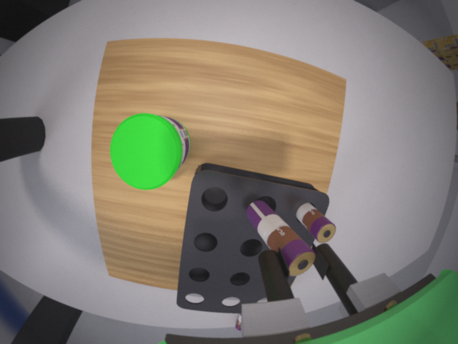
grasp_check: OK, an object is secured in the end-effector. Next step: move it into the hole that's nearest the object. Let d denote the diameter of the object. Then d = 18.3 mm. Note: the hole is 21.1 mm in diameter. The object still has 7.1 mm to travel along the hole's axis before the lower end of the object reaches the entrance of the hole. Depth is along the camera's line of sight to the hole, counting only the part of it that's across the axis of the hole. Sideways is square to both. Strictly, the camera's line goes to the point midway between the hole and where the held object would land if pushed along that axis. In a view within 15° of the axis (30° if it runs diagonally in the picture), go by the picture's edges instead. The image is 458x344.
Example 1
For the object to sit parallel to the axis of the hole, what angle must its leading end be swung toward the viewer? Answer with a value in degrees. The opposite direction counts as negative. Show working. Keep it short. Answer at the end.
If it were straight, the object would be seen about 29° from end-on
It's seen about 36° from end-on
Its back end leans 36 - 29 = 7° away from the viewer, so its leading end points toward the viewer
Answer: -7
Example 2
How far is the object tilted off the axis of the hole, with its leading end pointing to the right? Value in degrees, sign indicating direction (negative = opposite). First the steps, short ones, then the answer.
Leading end at (256, 210)
50 mm back along its center line: (288, 248)
If it were straight, that would be at (276, 248)
The difference has a component of 10.7 px to the right
At about 1.76 px/mm, that's 10.7 / 1.76 = 6.1 mm
Its back end leans asin(6.1 / 50) = 7° that way, so its leading end points to the left
Answer: -7
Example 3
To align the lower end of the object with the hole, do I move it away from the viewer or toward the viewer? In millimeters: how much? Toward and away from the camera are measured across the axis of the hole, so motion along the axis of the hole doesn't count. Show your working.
Leading end at (256, 210), hole at (264, 207)
Gap along the axis ≈ 7.1 mm
Pushed straight in, it lands at (255, 207)
Its miss has a component of 5.3 px toward the viewer
Scale that way ≈ 1.04 px/mm
Offset = 5.3 / 1.04 = 5.1 mm
Answer: 5.1 mm away
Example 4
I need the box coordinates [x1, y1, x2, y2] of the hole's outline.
[252, 196, 276, 218]
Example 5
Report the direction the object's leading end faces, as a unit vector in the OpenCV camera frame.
[-0.25, -0.27, 0.93]
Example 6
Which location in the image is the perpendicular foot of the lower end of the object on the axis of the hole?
(266, 211)
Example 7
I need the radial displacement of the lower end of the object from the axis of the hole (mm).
8.3
